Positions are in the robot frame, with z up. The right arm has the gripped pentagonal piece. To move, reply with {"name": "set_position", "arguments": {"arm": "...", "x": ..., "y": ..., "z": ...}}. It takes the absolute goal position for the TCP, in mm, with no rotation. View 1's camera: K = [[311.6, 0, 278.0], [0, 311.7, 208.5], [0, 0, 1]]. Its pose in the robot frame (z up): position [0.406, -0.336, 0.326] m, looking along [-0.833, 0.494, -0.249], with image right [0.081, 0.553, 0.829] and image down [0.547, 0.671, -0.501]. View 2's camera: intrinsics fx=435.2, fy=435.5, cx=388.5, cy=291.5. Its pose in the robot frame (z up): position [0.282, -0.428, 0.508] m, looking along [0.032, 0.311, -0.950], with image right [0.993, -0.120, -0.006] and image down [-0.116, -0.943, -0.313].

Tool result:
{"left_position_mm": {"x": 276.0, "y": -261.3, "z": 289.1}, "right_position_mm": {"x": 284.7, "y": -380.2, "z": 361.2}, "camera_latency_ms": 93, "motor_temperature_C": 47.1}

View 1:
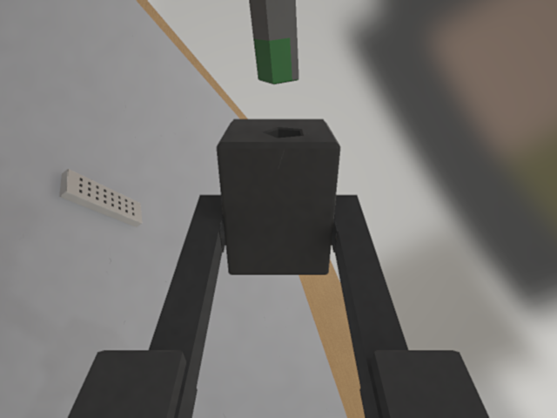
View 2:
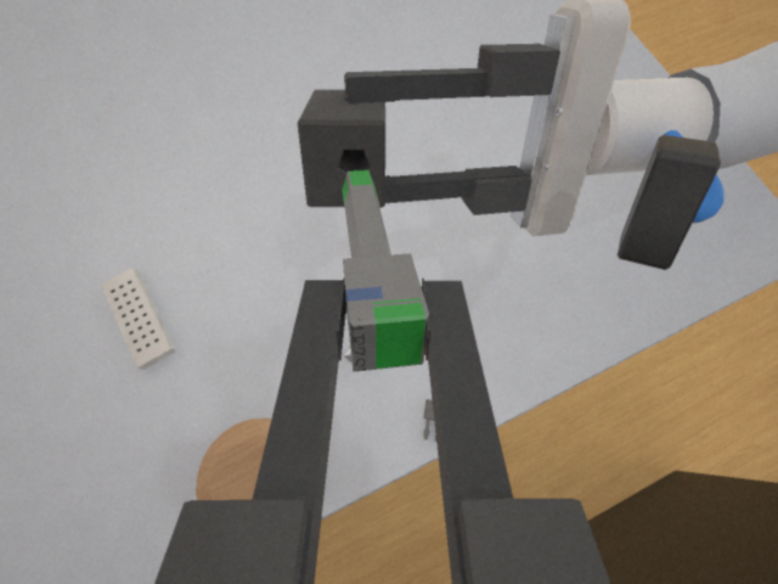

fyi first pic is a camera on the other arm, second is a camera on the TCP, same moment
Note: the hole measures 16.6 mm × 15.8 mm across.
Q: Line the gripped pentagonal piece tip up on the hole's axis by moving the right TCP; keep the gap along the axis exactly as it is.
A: {"name": "set_position", "arguments": {"arm": "right", "x": 281.7, "y": -378.8, "z": 362.8}}

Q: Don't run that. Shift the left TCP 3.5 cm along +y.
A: {"name": "set_position", "arguments": {"arm": "left", "x": 276.0, "y": -226.3, "z": 289.1}}
